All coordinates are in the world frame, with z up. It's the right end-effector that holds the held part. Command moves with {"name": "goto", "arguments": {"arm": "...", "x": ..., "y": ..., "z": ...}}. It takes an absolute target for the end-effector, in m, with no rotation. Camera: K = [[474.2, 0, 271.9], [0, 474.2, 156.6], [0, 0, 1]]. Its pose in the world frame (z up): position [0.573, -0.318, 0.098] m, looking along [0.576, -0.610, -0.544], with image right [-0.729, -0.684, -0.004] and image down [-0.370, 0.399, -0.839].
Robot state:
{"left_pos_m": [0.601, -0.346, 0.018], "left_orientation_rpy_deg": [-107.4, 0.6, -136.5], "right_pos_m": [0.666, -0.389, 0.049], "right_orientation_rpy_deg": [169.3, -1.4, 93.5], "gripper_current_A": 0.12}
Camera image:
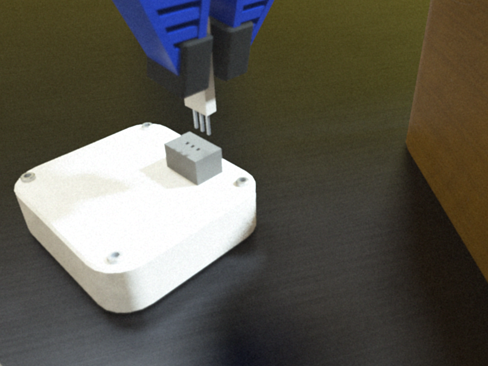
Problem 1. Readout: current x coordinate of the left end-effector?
0.601
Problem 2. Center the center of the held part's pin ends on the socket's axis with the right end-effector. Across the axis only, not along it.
{"name": "goto", "arguments": {"arm": "right", "x": 0.670, "y": -0.388, "z": 0.049}}
